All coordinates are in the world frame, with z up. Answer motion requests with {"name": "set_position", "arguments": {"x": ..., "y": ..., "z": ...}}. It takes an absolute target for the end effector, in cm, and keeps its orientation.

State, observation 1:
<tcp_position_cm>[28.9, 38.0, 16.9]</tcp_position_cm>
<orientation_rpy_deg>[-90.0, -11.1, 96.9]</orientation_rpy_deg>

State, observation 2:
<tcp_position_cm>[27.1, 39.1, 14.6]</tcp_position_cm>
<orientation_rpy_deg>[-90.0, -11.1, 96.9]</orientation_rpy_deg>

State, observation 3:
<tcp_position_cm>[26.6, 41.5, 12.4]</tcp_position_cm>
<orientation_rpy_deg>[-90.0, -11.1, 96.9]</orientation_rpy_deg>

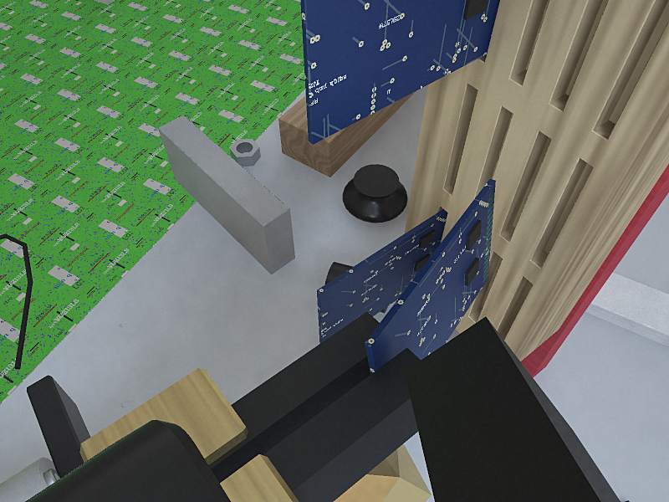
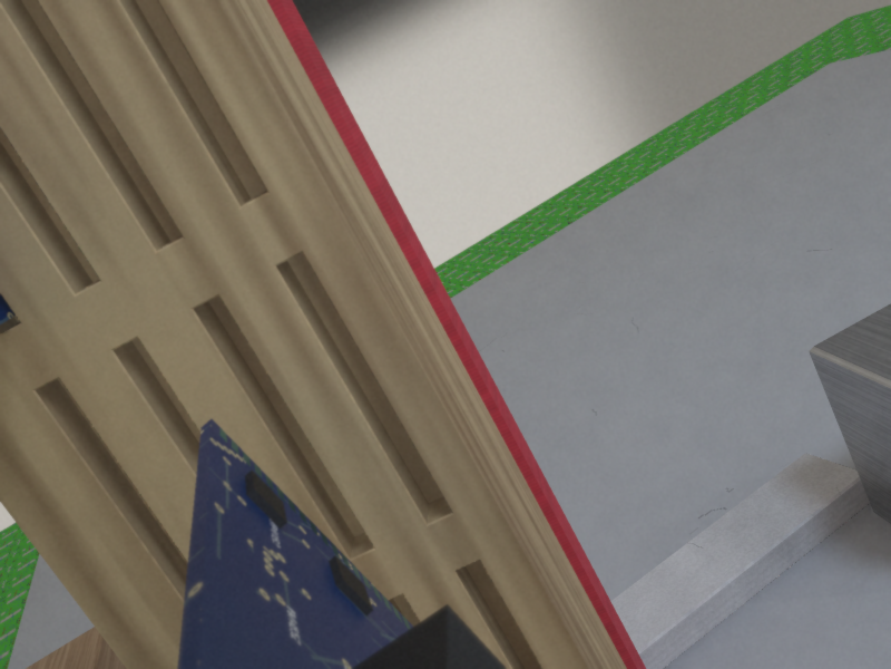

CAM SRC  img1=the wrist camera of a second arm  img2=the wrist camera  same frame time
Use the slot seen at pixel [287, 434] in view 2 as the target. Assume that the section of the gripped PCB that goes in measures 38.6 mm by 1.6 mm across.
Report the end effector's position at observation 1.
[28.9, 38.0, 16.9]
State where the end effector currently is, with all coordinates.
[26.6, 41.5, 12.4]
